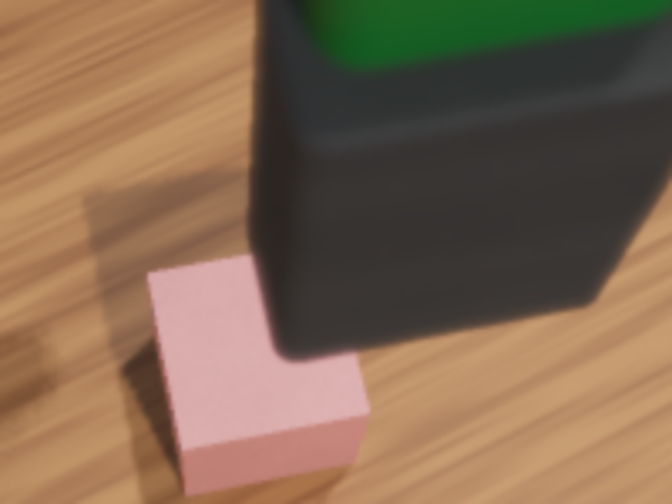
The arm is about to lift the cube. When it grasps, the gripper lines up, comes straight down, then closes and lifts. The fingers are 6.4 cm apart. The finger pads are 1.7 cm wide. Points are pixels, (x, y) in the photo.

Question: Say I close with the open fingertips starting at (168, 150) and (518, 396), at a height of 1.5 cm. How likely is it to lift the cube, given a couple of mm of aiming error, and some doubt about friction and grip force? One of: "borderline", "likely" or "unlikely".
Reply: unlikely
